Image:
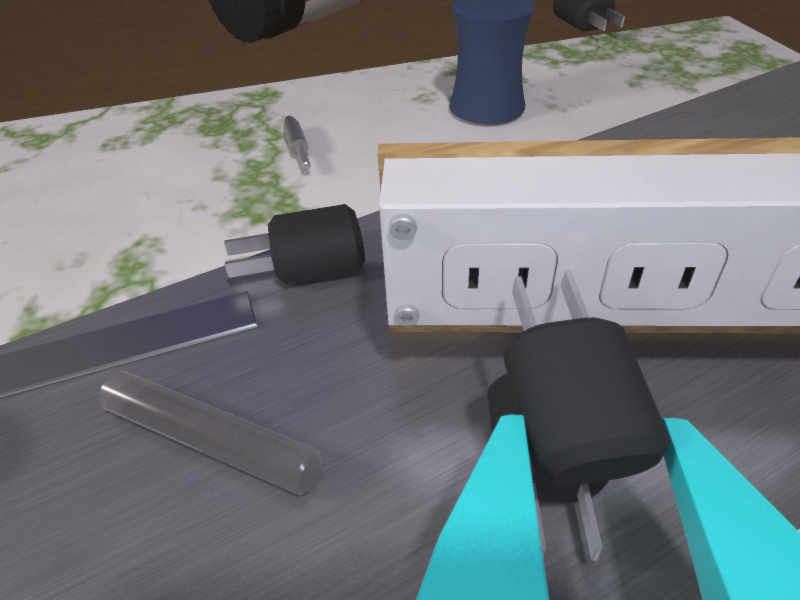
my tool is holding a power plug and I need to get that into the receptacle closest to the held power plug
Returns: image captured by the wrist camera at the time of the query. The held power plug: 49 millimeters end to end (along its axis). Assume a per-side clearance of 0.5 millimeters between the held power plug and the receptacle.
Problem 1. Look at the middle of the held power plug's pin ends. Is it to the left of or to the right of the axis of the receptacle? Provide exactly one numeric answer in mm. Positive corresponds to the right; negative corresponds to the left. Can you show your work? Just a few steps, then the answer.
Leading end at (540, 280), receptacle at (498, 278)
Gap along the axis ≈ 4.0 mm
Pushed straight in, it lands at (538, 269)
Its miss has a component of 41.4 px to the right
Scale that way ≈ 3.94 px/mm
Offset = 41.4 / 3.94 = 10.5 mm
=> 10.5

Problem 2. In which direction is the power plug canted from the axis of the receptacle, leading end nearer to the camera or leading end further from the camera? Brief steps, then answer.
If it were straight, the power plug would be seen about 43° from end-on
It's seen about 57° from end-on
Its back end leans 57 - 43 = 14° further from the camera, so its leading end points nearer to the camera
=> Nearer

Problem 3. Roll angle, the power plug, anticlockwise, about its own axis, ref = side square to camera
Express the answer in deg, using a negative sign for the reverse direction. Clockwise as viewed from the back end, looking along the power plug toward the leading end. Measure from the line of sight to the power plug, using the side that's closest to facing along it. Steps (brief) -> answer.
Across its leading end, its midline runs from (513, 283) to (567, 276)
Square to the camera, that would run from (513, 289) to (568, 270)
So it's rolled about 20° clockwise
=> -20

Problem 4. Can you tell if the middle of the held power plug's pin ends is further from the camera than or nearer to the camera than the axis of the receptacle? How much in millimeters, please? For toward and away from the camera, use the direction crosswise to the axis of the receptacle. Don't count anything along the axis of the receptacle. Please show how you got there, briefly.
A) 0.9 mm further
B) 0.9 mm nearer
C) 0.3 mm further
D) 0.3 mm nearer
Leading end at (540, 280), receptacle at (498, 278)
Gap along the axis ≈ 4.0 mm
Pushed straight in, it lands at (538, 269)
Its miss has a component of 2.5 px nearer to the camera
Scale that way ≈ 2.88 px/mm
Offset = 2.5 / 2.88 = 0.9 mm
=> B

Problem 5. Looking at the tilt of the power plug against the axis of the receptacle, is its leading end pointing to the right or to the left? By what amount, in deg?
8° left

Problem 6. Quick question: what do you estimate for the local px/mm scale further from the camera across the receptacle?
2.8

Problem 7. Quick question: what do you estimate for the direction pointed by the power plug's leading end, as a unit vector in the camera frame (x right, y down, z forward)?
[-0.14, -0.81, 0.57]

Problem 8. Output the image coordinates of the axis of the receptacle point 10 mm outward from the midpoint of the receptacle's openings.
(500, 304)

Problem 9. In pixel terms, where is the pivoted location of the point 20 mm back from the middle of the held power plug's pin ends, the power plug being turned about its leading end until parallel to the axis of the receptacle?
(551, 338)
